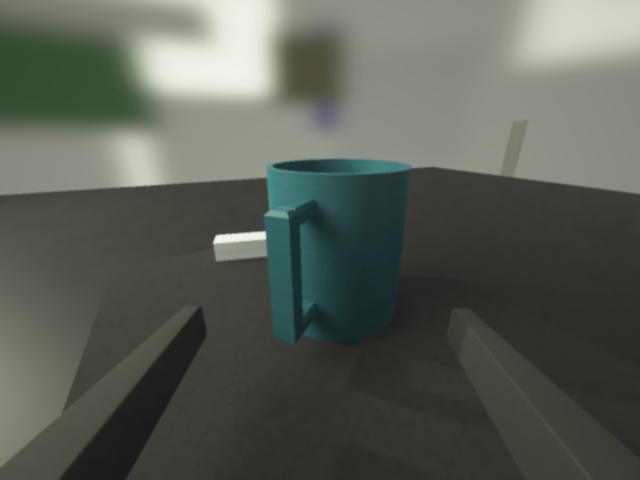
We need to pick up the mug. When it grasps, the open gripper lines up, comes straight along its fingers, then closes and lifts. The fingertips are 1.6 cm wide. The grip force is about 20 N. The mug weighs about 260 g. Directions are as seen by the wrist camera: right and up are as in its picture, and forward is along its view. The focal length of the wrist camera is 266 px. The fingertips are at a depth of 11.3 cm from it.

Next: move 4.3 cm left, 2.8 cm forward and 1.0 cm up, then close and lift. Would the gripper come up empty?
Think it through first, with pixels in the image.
Open fingertips: (147, 286) and (342, 288)
Their height above the table: 4.0 cm
Way in: clear.
The fingers overlap it by 1.9 cm from their tips.
Width at the pads: 1.4 cm
Once gripped, the pads press on it head-on.
Weight: about 260 g
Center of mass: (333, 252)
The pads can hold that.
Answer: No.

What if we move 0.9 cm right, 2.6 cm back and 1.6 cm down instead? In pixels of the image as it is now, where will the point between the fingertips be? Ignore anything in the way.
(355, 396)

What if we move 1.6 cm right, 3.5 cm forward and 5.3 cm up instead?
(352, 207)

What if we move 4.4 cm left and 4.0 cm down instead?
(222, 416)

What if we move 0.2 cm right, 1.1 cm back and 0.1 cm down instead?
(331, 331)

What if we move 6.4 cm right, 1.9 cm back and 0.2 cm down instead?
(507, 342)

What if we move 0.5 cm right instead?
(336, 321)

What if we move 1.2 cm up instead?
(325, 294)
